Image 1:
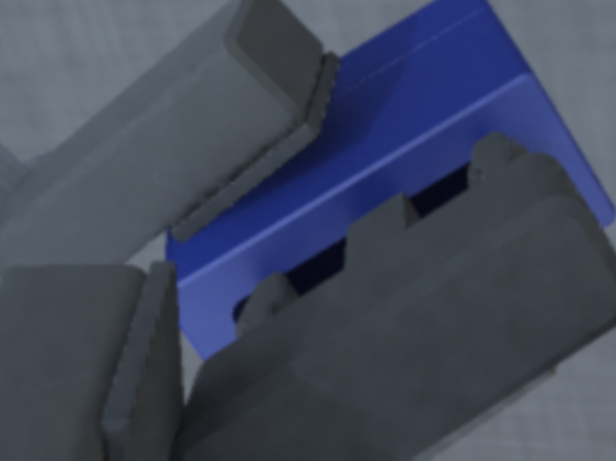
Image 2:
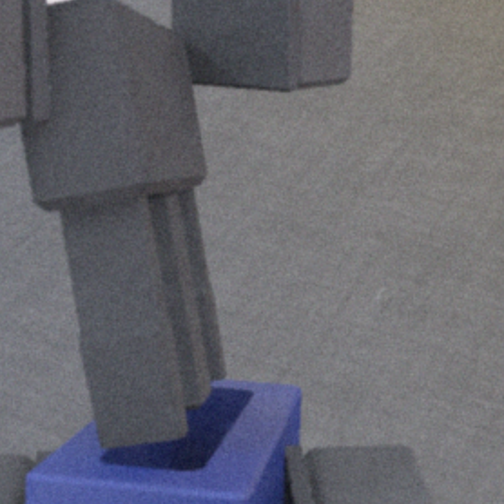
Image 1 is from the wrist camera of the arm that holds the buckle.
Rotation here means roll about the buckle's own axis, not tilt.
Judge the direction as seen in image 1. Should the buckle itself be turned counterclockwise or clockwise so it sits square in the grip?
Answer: Clockwise
